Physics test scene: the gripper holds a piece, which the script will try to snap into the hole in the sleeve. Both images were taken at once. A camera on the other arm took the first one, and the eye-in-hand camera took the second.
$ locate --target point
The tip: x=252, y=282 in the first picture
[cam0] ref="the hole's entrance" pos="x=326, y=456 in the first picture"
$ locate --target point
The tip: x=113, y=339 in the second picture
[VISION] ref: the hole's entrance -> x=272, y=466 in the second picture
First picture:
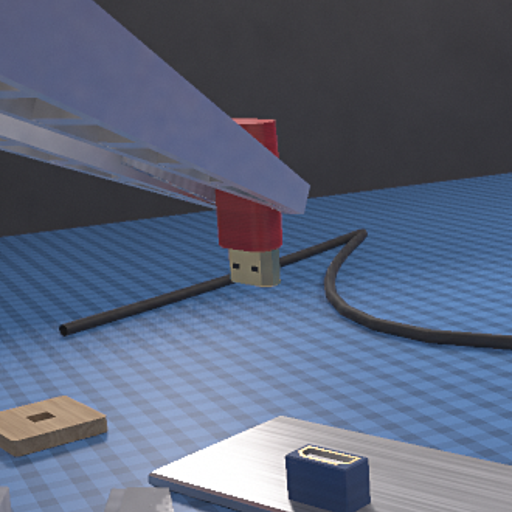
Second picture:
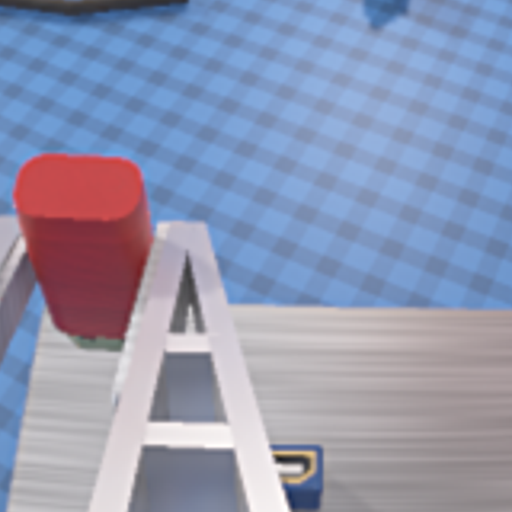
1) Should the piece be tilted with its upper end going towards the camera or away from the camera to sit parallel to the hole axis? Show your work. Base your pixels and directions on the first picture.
If it were straight, the piece would be seen about 78° from end-on
It's seen about 76° from end-on
Its upper end leans 78 - 76 = 2° towards the camera, so its tip points away from the camera
Final answer: away
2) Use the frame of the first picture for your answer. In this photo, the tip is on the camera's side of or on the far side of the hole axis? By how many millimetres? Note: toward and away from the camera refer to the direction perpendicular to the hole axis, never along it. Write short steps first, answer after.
The first picture: tip at x=252, y=282, hole at x=326, y=456
The second picture: tip at x=113, y=339, hole at x=272, y=466
Let g be the gap along the axis, d the offset away from the first picture's camera, and s the offset to the right in the first picture
s ≈ -14.7 mm
In the first picture it looks 43.1 mm out along the axis: 0.93 g + 0.36 d + 0.01 s = 43.1
In the second picture it looks -23.7 mm across the axis (right is positive): -0.62 d + 0.78 s = -23.7
Solving: g = 38.9 mm, d = 19.7 mm
Final answer: far side, 19.7 mm
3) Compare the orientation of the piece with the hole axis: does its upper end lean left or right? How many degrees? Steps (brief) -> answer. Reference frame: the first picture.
Tip at x=252, y=282
30 mm back along its center line: x=245, y=158
If it were straight, that would be at x=243, y=158
The difference has a component of 2.4 px right
At about 4.25 px/mm, that's 2.4 / 4.25 = 0.6 mm
Its upper end leans asin(0.6 / 30) = 1° that way, so its tip points left
Final answer: right, 1 degree
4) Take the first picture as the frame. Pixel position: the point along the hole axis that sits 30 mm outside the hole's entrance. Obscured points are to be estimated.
x=318, y=334
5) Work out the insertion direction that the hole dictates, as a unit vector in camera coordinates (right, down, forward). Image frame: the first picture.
[0.06, 0.95, 0.29]
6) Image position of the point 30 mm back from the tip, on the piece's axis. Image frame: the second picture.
x=86, y=227
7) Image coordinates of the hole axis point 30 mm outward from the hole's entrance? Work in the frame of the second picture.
x=270, y=399
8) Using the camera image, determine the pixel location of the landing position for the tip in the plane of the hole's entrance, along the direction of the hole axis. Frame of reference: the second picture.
x=145, y=436
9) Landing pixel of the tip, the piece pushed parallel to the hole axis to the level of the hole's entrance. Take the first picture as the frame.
x=264, y=432
